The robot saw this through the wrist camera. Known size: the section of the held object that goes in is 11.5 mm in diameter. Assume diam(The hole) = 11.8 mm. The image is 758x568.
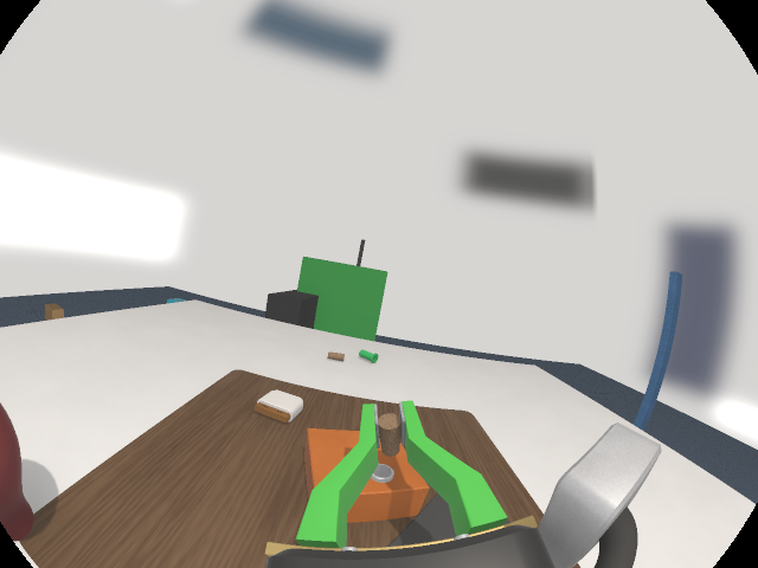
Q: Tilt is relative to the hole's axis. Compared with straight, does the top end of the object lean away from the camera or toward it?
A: toward
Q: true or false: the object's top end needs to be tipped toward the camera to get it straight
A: false
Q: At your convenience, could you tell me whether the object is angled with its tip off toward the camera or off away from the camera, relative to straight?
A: Away
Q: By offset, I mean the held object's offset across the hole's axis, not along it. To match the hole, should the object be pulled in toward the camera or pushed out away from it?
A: Pulled in
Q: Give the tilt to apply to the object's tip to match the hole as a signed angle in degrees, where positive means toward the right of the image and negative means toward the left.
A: -11°
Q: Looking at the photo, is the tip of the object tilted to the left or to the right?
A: To the right.
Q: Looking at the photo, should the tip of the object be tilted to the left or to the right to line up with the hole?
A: To the left.
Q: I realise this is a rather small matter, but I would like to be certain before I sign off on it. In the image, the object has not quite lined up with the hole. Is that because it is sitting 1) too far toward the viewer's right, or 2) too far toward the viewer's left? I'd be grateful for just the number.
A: 1
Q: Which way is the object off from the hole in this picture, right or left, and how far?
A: Right, 2 mm
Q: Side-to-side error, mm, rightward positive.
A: 2 mm
